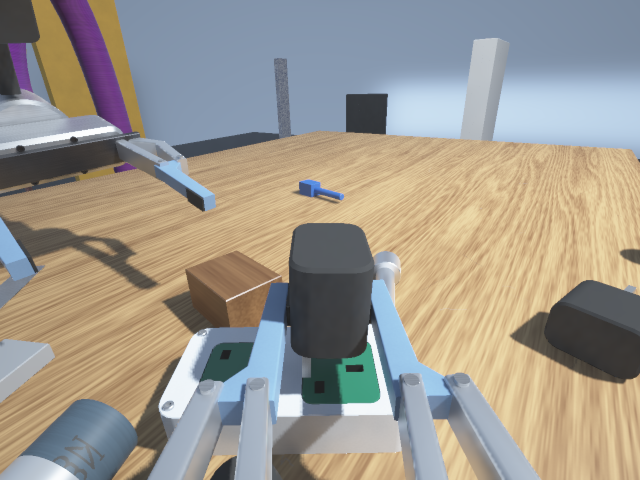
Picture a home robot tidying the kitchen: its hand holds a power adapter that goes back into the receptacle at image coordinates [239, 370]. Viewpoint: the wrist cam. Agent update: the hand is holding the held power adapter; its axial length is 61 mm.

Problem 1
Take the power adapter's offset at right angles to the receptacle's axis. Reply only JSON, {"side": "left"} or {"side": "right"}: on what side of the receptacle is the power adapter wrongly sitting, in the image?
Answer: {"side": "right"}

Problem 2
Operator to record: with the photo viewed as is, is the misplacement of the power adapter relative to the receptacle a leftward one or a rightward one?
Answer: Rightward

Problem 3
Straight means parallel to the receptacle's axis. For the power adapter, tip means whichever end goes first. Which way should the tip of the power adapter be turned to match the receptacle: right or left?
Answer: Right

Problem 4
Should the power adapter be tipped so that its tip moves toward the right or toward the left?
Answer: Its tip should move toward the right.
